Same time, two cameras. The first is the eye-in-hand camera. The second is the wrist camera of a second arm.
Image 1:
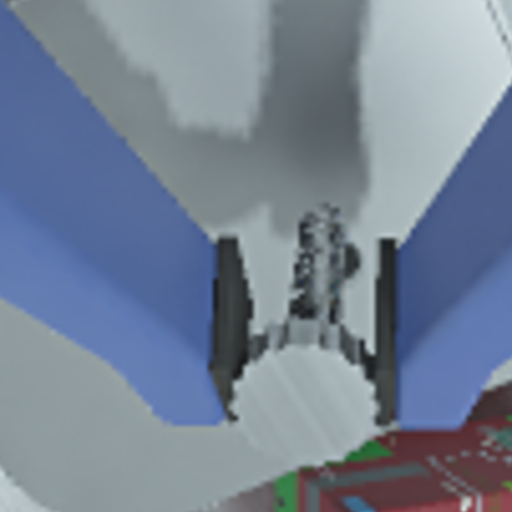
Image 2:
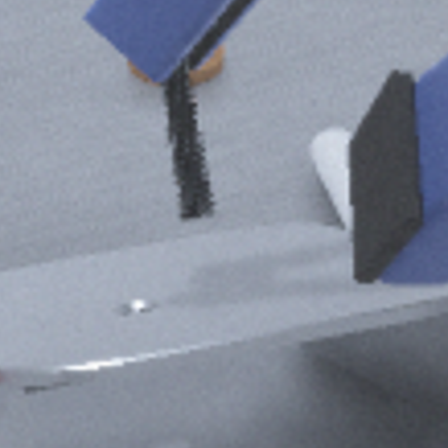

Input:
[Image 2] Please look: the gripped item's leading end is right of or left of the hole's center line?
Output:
Right

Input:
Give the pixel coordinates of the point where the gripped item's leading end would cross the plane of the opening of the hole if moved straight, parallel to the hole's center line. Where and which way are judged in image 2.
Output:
(209, 299)

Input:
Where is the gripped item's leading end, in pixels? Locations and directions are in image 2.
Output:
(197, 217)

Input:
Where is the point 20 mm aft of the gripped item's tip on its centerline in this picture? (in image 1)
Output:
(315, 302)

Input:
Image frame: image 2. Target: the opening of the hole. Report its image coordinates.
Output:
(136, 307)

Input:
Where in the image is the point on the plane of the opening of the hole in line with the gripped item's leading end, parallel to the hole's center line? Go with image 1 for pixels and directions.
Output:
(328, 187)

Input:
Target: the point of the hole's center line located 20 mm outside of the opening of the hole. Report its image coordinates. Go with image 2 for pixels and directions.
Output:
(117, 180)

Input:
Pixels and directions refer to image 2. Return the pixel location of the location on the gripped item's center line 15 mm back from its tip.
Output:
(182, 120)

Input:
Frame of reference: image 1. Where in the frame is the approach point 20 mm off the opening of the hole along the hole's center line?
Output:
(330, 334)

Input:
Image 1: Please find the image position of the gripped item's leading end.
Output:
(324, 226)

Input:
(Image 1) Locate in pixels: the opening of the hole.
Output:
(336, 264)

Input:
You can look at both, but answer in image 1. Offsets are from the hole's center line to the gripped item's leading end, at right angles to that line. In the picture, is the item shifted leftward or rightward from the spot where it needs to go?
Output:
It's shifted leftward.

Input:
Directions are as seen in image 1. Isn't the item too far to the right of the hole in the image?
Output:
No
